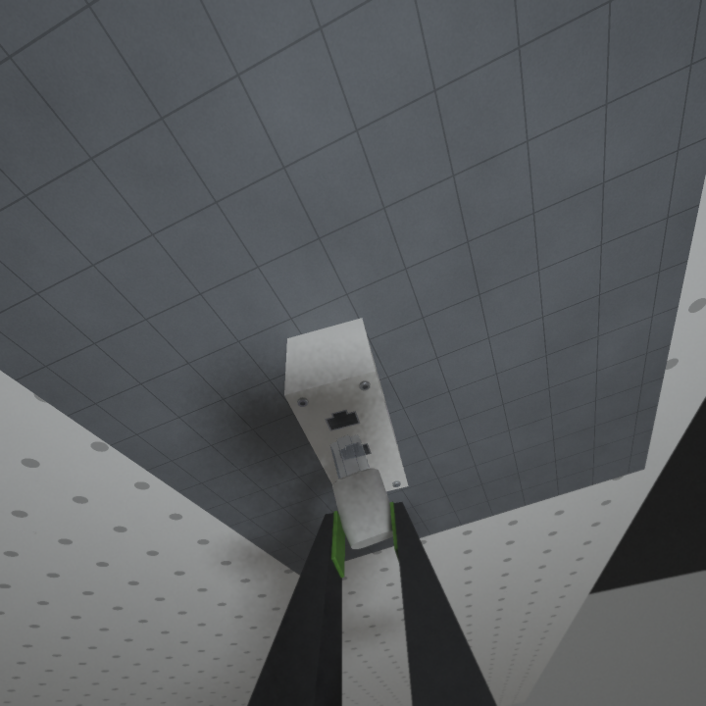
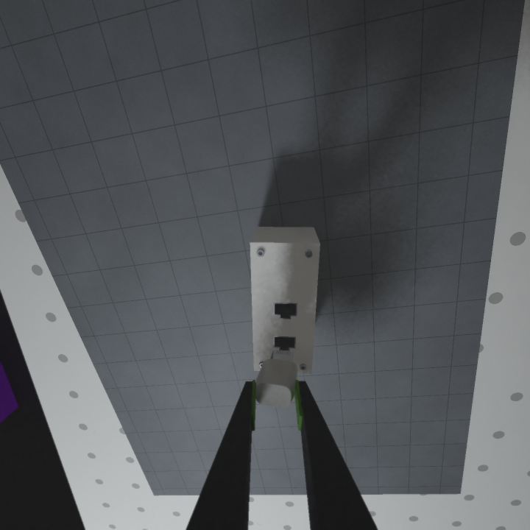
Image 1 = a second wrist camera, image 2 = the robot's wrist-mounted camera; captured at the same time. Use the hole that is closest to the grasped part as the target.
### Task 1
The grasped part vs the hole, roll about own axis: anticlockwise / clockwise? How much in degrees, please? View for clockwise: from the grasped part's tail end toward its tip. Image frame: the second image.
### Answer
0°
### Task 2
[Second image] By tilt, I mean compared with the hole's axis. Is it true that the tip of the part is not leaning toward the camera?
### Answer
Yes
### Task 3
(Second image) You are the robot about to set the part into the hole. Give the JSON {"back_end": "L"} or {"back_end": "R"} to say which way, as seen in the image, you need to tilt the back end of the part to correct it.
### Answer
{"back_end": "R"}
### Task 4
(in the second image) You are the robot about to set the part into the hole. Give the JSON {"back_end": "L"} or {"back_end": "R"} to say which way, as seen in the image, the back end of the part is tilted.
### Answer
{"back_end": "L"}
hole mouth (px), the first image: (342, 421)
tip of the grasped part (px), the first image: (345, 442)
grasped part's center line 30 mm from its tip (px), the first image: (368, 520)
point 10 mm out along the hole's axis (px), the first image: (345, 440)
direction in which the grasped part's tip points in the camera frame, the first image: [-0.27, -0.73, 0.63]
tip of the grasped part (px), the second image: (283, 356)
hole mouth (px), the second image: (284, 342)
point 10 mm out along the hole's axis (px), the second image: (284, 353)
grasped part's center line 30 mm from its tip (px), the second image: (275, 387)
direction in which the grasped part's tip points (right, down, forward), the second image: [0.19, -0.13, 0.97]
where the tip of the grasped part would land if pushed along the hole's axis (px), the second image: (284, 343)
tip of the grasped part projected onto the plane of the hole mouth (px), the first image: (342, 419)
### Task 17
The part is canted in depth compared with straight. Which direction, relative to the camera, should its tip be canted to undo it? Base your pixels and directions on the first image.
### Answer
Away from the camera
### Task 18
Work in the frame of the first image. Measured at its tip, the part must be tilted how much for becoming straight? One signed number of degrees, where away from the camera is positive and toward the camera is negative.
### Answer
+12°
